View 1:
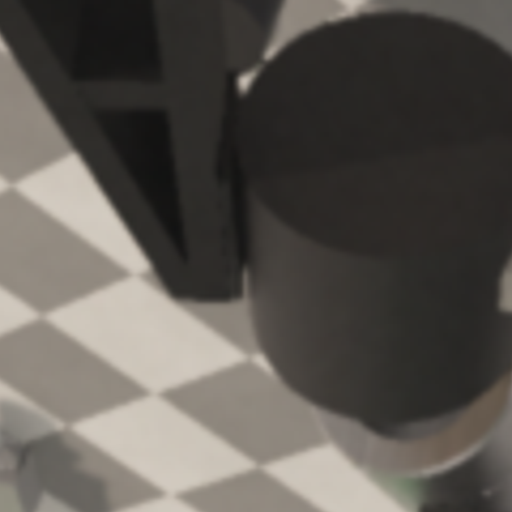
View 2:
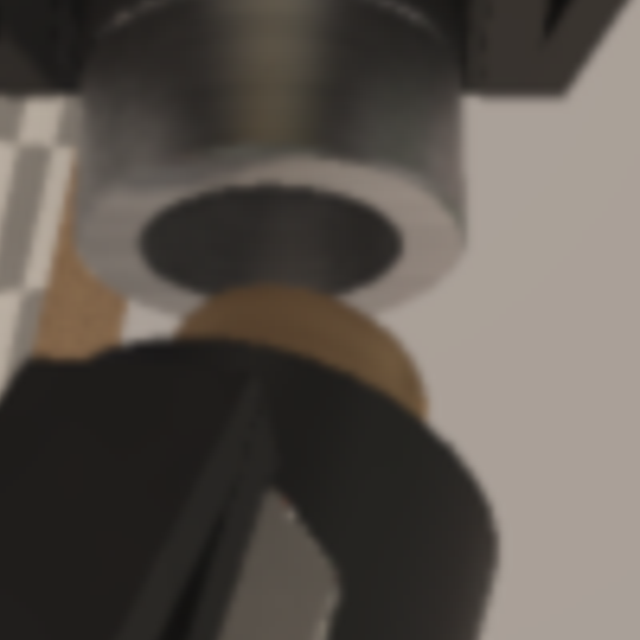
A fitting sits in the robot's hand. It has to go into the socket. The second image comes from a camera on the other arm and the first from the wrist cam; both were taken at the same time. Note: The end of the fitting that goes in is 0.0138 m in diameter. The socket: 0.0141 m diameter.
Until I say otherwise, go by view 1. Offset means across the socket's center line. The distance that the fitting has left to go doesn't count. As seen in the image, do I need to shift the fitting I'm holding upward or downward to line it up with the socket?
upward
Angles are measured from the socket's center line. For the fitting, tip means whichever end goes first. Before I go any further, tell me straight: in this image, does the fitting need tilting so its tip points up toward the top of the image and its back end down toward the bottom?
Yes
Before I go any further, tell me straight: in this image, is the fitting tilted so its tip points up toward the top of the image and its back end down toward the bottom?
No
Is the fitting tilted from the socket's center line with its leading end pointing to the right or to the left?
Left
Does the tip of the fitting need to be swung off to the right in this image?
Yes.
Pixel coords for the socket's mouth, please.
(412, 369)
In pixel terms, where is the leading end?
(389, 356)
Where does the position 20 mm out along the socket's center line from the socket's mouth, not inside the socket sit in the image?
(339, 289)
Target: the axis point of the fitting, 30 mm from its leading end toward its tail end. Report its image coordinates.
(392, 152)
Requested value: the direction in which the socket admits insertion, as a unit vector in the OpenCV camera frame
[0.32, 0.40, 0.86]
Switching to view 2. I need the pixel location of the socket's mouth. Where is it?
(270, 246)
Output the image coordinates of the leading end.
(300, 375)
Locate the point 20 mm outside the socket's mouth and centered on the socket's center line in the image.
(269, 610)
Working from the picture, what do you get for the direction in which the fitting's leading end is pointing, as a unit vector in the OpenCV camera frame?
[0.26, -0.63, 0.73]
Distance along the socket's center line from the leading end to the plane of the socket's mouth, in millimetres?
7.7 mm
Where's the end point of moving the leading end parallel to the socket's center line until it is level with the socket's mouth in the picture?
(299, 240)
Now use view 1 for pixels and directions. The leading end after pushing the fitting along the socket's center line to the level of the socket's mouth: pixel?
(416, 385)
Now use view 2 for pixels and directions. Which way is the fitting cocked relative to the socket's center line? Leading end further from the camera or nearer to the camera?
Further
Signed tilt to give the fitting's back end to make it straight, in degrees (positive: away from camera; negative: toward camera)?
+17°
